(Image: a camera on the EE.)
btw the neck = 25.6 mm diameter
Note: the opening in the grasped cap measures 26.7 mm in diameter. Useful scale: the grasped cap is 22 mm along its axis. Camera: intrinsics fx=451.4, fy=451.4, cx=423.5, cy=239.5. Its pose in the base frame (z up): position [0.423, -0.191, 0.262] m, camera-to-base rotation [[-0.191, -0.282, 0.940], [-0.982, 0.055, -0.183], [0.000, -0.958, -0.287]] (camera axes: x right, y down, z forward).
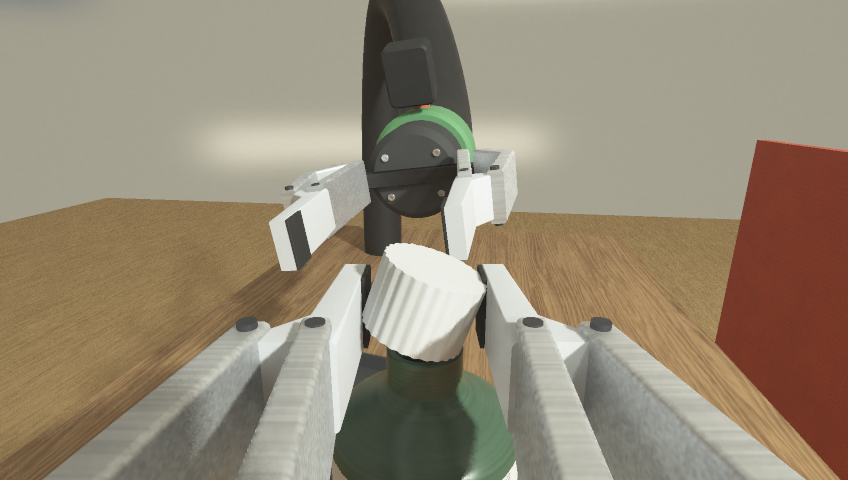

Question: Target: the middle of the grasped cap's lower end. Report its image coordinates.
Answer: (412, 329)
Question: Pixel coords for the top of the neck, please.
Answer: (424, 345)
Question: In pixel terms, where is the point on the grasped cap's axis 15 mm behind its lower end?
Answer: (428, 287)
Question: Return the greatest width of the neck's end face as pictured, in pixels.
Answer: 74
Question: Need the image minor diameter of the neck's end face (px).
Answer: 38
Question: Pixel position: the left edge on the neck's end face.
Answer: (387, 345)
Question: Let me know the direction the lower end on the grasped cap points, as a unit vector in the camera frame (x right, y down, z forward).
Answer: [-0.34, 0.90, 0.28]
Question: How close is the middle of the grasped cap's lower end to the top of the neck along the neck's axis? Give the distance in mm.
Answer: 9.5 mm
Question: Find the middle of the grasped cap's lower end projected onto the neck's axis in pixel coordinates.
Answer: (424, 319)
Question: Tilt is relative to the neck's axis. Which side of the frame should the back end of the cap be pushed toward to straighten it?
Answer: Left
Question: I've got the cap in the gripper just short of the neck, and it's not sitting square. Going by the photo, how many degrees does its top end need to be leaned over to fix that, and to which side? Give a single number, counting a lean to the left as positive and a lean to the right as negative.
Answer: 19.8°
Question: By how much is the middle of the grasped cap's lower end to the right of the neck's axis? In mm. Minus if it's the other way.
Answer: -4.1
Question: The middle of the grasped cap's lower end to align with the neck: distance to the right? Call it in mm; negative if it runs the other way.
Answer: 4.1
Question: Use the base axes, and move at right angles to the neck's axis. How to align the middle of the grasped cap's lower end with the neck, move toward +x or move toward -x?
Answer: +x
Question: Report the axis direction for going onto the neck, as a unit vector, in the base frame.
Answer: [0.00, 0.00, -1.00]
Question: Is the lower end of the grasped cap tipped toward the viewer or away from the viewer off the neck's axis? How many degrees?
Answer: 0.8° away
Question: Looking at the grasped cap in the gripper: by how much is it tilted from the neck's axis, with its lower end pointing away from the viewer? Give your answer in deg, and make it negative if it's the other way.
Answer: 0.8
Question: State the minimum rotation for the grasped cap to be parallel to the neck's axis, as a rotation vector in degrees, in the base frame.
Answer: [-19, 4, 0]
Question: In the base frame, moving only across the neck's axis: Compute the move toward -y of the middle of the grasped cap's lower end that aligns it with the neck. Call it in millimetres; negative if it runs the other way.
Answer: 5.2
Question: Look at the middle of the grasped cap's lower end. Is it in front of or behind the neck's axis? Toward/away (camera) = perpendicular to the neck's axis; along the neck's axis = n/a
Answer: in front
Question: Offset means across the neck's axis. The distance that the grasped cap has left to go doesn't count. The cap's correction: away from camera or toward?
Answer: Away from the camera.
